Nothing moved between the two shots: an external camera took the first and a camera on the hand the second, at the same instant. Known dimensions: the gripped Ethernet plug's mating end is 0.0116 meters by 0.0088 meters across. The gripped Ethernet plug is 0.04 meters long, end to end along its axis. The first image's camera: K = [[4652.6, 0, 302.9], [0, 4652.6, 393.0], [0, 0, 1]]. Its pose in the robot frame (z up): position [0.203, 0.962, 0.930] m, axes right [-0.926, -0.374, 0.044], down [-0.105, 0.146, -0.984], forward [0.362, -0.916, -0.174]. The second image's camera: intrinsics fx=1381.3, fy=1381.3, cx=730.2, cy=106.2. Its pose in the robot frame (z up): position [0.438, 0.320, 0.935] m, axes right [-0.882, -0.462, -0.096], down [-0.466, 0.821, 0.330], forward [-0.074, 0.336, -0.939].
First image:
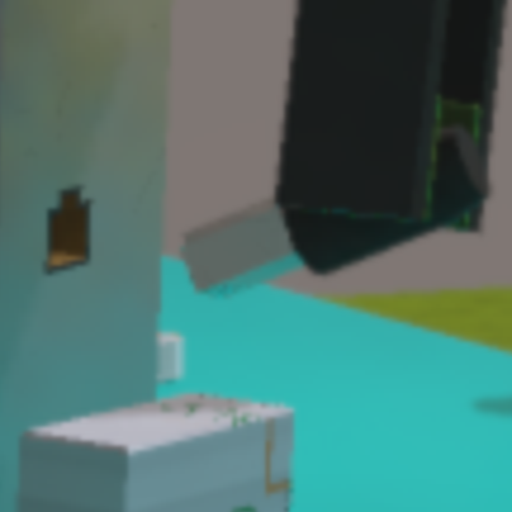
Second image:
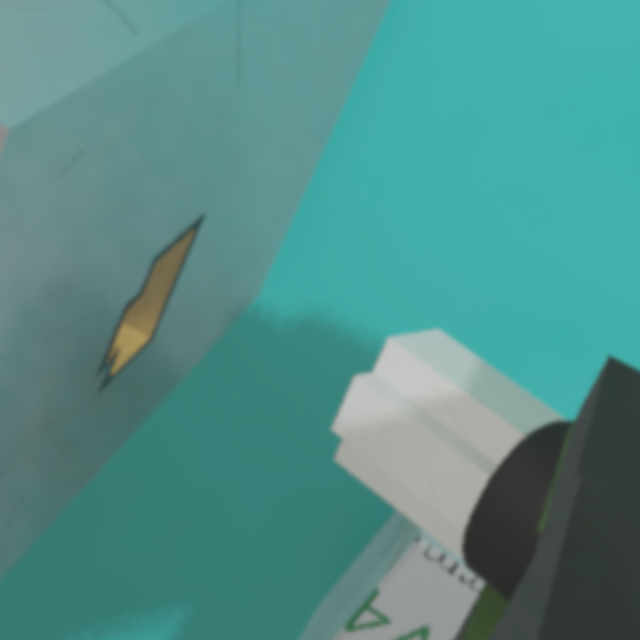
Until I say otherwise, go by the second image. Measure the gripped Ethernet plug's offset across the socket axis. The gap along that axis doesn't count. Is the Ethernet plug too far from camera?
Yes
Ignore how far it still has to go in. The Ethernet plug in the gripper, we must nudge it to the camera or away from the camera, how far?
To the camera, 2.5 mm.
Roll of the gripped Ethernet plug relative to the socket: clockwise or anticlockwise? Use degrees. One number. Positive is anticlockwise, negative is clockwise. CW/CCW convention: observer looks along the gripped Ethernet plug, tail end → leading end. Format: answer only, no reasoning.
-10.7
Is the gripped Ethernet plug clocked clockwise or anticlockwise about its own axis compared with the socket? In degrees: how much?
clockwise, 10.7°
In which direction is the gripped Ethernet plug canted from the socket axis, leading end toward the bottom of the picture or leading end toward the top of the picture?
up
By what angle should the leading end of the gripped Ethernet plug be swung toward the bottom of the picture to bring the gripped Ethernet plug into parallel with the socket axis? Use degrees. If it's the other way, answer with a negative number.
8.7
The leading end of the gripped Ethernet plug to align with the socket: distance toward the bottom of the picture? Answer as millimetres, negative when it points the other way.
1.9
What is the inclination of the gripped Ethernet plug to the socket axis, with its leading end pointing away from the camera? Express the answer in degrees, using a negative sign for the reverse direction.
26.0
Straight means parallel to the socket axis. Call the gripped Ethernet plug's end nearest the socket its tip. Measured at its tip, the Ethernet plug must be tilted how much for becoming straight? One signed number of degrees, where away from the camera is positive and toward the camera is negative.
-26.0°
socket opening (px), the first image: [68, 236]
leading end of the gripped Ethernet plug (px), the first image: [201, 273]
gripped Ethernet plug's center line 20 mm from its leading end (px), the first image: [334, 218]
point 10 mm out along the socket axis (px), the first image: [135, 243]
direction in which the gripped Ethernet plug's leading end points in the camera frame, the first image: [-0.89, 0.36, 0.27]
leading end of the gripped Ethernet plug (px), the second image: [385, 391]
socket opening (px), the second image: [152, 301]
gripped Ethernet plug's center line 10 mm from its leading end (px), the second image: [472, 456]
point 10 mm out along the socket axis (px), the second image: [264, 357]
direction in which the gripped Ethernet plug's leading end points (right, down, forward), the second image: [-0.80, -0.45, 0.39]
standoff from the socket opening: 19.8 mm
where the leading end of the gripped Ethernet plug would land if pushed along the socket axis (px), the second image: [170, 284]
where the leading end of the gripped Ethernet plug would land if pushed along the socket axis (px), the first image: [67, 259]
